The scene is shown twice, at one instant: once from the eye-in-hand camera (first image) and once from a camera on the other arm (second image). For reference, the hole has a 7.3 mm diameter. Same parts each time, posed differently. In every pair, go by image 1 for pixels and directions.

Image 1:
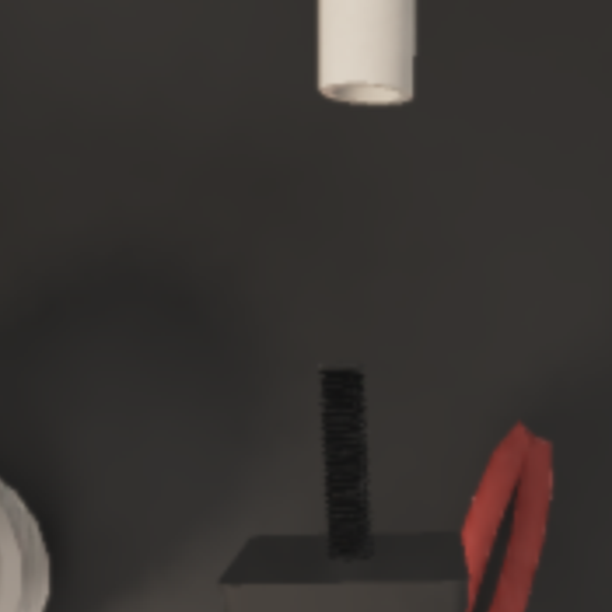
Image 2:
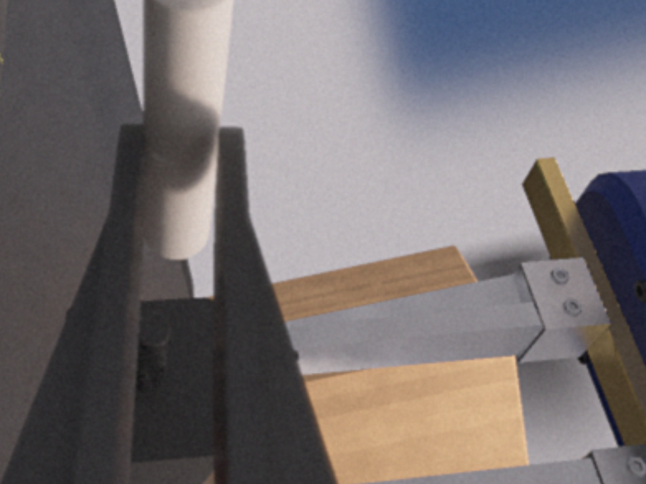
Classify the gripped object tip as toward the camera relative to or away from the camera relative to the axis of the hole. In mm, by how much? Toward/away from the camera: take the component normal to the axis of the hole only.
away, 3 mm
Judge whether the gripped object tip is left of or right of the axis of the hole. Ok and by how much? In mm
left, 3 mm
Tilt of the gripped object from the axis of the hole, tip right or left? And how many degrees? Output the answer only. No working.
left, 3°

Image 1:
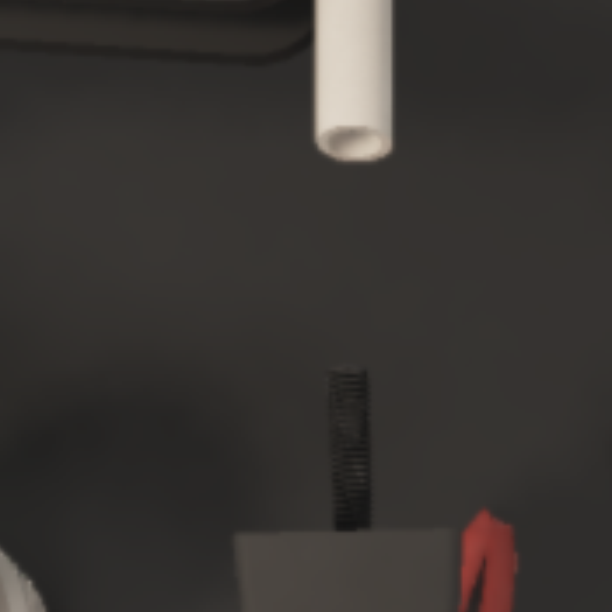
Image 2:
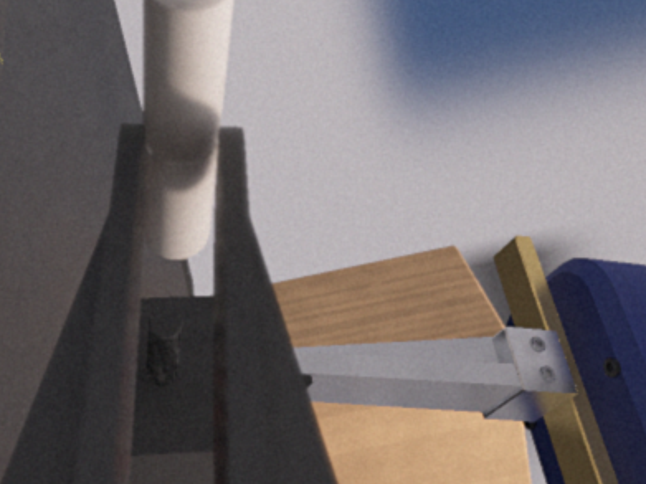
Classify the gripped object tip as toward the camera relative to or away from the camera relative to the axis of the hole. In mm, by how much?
away, 1 mm
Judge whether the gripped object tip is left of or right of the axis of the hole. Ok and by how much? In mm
left, 1 mm
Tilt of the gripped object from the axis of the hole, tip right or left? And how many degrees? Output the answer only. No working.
left, 2°
